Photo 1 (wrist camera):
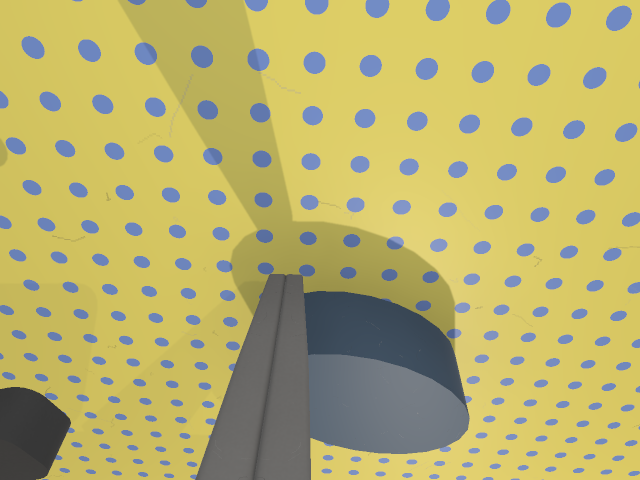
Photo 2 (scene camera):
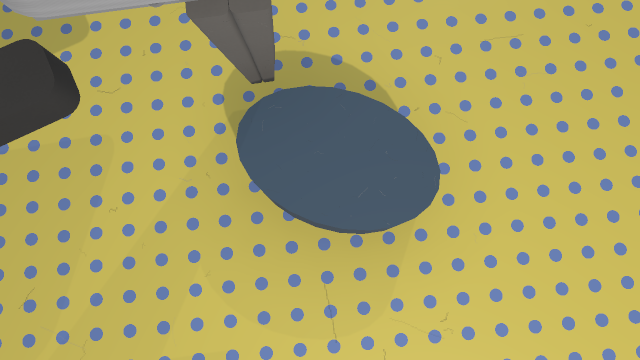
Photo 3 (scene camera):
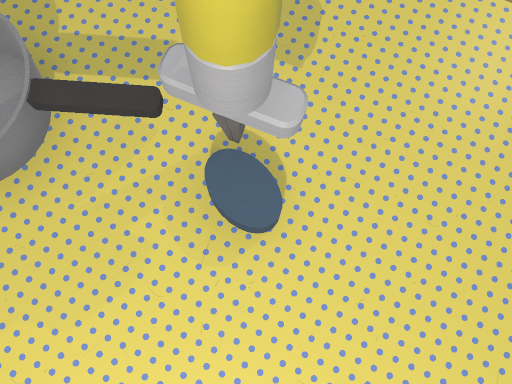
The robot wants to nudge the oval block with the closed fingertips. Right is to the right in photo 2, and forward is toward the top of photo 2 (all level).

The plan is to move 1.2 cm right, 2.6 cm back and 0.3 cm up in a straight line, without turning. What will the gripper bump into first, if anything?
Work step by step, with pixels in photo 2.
Path of the gripper's tip: (261, 73) to (288, 127)
Height above the table: 1.2 cm to 1.5 cm
After 1.0 cm, a finger hits the oval block at (282, 90).
Answer: The oval block
